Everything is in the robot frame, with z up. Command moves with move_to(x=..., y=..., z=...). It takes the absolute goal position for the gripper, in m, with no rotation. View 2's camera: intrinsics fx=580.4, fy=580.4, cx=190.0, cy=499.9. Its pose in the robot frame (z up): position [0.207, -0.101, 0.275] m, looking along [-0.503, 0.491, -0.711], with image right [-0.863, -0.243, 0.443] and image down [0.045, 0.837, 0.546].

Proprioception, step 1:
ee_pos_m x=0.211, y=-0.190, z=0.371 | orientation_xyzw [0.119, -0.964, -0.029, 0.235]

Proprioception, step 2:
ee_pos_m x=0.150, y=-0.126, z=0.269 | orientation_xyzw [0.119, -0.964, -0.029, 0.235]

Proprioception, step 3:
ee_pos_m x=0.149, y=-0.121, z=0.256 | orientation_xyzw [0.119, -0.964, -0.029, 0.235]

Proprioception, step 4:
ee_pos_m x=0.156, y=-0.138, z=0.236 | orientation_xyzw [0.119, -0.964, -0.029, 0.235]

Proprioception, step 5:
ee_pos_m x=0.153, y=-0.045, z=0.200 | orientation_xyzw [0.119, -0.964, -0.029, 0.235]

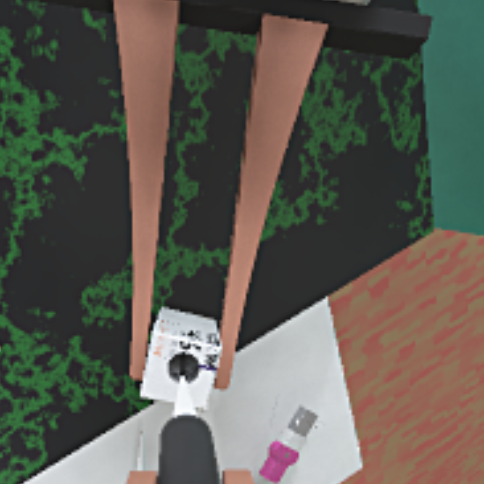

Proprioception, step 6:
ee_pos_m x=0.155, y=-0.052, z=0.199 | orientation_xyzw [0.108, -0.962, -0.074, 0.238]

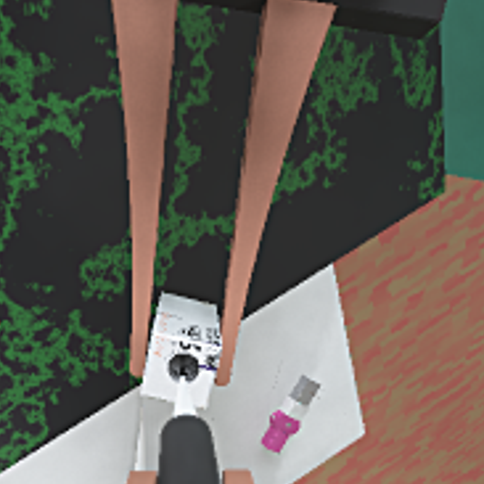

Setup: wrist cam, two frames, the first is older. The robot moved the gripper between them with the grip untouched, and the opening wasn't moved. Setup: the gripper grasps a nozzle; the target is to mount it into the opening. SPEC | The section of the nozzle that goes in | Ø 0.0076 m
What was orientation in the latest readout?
[0.108, -0.962, -0.074, 0.238]
